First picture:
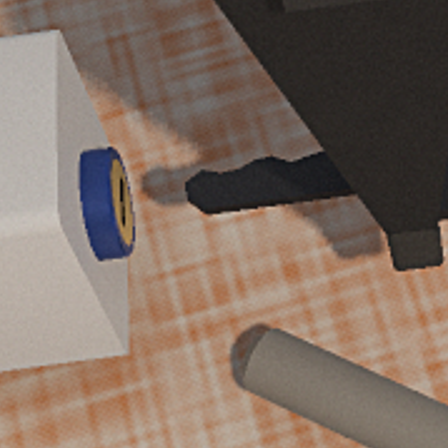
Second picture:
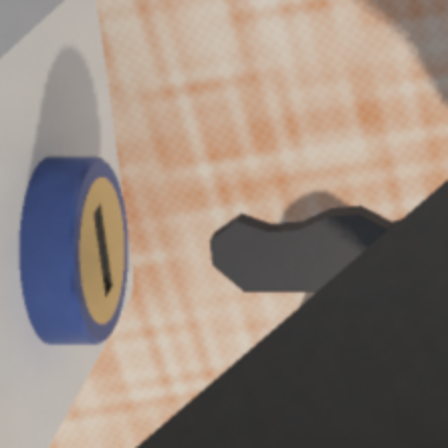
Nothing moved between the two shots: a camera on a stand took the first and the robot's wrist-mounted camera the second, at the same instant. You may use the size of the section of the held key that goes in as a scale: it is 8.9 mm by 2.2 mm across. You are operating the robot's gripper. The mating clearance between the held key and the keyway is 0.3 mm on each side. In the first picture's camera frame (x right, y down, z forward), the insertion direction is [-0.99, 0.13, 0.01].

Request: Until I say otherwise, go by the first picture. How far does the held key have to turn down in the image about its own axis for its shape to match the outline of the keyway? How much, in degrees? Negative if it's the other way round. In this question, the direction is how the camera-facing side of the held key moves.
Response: 0
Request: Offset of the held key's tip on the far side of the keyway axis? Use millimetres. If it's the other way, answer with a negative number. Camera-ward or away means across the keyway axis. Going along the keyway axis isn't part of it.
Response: 0
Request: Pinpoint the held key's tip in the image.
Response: x=187, y=192
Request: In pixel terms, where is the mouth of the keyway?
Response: x=122, y=201
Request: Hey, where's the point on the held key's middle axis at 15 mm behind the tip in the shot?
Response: x=274, y=180
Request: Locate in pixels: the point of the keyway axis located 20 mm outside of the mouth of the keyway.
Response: x=238, y=186
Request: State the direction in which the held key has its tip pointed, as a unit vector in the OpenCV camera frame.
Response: [-0.99, 0.14, 0.00]
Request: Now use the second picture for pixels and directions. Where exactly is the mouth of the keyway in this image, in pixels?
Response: x=102, y=250
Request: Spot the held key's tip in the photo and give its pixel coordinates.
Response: x=212, y=248
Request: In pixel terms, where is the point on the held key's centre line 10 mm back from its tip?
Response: x=311, y=248
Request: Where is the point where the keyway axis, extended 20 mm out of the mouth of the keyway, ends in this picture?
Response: x=300, y=251
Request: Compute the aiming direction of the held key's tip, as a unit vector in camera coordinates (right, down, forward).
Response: [-1.00, 0.00, -0.01]
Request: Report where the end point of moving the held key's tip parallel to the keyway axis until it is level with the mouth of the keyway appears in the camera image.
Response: x=102, y=248
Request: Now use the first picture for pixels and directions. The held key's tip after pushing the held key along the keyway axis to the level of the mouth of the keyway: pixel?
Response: x=122, y=201
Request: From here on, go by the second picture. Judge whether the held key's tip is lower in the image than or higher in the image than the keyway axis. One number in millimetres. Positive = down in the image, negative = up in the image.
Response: 0
